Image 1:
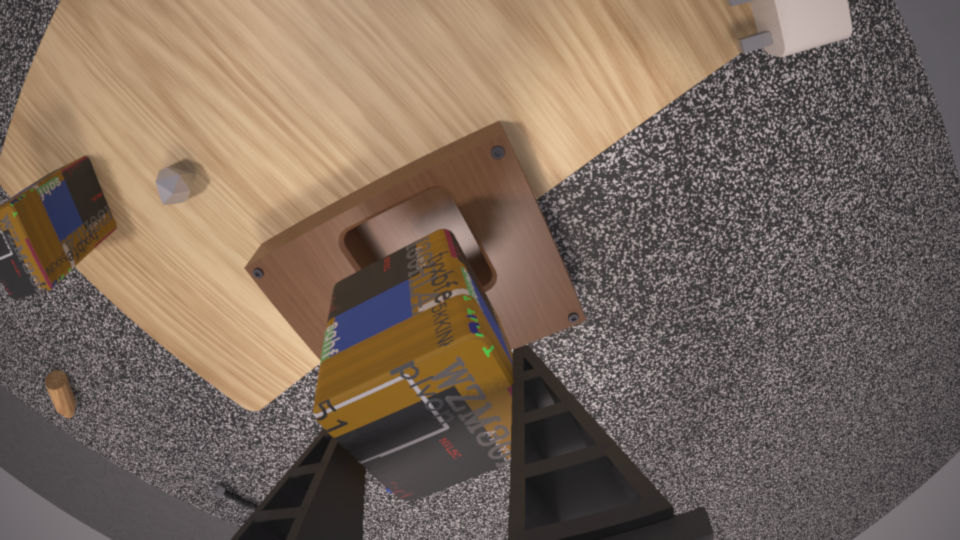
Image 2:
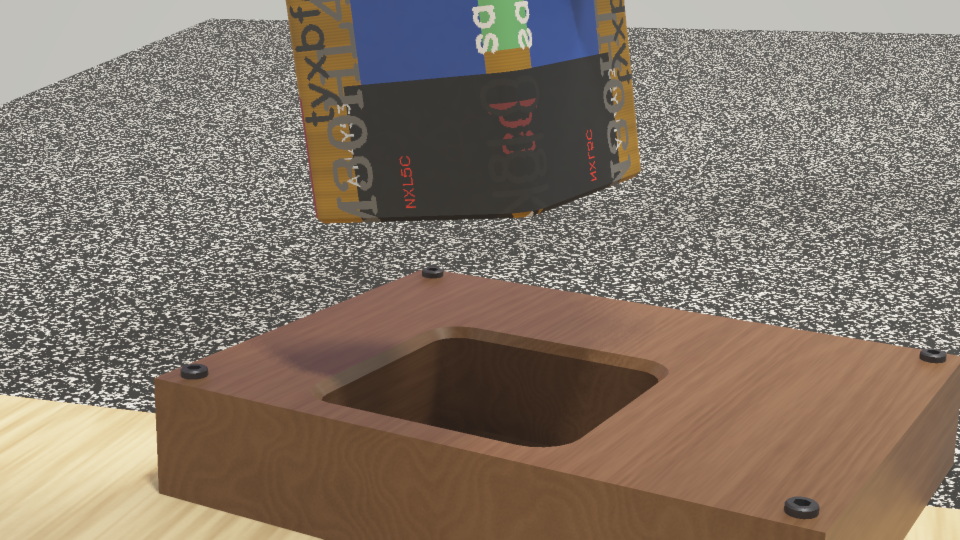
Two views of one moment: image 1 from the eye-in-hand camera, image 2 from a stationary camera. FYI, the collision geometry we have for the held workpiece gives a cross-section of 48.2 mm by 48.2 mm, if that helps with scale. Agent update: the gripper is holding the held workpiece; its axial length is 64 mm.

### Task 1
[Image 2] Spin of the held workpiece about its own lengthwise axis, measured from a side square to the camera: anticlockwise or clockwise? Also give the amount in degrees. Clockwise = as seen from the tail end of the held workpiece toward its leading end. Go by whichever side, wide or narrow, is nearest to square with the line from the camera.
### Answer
Clockwise, 32°
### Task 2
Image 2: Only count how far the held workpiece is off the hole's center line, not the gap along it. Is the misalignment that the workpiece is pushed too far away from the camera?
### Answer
Yes
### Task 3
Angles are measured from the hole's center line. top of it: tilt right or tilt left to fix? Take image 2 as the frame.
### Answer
right
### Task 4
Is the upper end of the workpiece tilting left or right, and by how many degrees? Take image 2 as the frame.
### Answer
Left, 8 degrees
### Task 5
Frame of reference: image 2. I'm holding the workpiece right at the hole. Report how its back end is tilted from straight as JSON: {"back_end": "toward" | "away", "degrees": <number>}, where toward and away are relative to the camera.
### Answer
{"back_end": "away", "degrees": 4}
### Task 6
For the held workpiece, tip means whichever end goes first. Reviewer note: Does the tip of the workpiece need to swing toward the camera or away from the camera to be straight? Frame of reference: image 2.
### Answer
The tip needs to swing 4° away from the camera.
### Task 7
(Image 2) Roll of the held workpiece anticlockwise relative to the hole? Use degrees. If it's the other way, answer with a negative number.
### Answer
-1
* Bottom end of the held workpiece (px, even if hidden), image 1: [419, 306]
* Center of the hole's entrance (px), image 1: [418, 260]
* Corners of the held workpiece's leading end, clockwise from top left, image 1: [332, 286], [446, 226], [499, 323], [396, 372]
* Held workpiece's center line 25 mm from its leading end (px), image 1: [424, 346]
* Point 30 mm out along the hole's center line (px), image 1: [412, 300]
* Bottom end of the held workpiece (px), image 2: [482, 198]
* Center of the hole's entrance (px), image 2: [494, 379]
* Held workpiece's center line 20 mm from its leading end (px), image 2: [470, 94]
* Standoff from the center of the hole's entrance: 36 mm
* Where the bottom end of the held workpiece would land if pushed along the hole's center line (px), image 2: [479, 377]
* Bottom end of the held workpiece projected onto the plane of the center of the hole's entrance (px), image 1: [424, 257]
